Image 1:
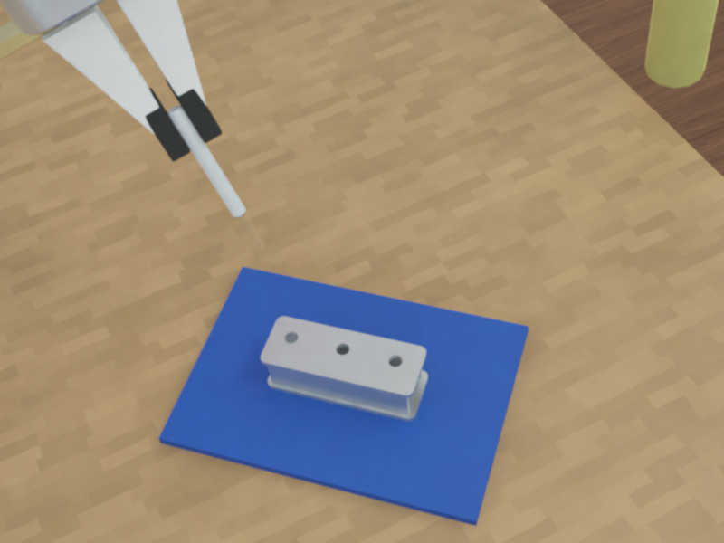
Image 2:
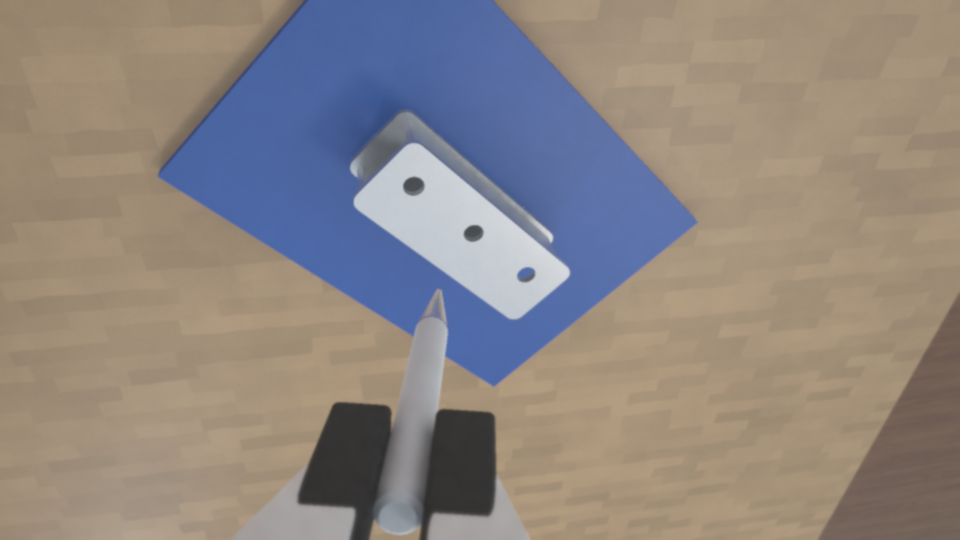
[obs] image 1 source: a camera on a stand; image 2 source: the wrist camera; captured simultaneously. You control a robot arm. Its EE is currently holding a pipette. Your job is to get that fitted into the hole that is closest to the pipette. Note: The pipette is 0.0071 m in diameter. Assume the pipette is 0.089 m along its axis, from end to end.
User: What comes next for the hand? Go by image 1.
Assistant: Swing the pipette's back end 15° right and 15° closer to the camera, pivoting on its leading end. Shift the pipette 0.3 cm right and 0.8 cm closer to the camera. Then push it straight in.
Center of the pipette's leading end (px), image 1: (262,249)
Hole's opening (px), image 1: (291,337)
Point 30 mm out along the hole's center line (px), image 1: (283,305)
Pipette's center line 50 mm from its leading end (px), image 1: (215,174)
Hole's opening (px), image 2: (413,186)
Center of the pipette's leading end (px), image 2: (438,291)
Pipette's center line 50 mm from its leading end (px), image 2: (422,383)
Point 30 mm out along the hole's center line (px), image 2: (425,234)
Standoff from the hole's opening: 7.0 cm
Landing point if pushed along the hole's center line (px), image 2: (408,164)
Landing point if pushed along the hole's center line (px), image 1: (282,327)
